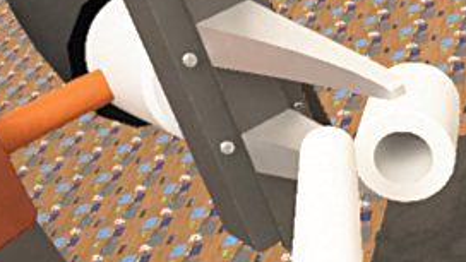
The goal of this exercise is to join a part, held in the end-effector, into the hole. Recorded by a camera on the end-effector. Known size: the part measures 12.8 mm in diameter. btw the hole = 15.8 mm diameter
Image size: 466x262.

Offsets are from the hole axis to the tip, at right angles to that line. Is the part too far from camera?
No

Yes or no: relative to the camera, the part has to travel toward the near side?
No

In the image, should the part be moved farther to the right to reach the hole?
Yes

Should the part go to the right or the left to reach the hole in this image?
The right

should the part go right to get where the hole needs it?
yes

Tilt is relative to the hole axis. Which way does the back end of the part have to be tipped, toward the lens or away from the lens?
Away from the lens

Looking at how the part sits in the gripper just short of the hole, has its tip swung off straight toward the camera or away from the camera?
Its tip has swung 6.6° away from the camera.

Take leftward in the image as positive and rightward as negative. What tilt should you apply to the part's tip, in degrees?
-8.0°
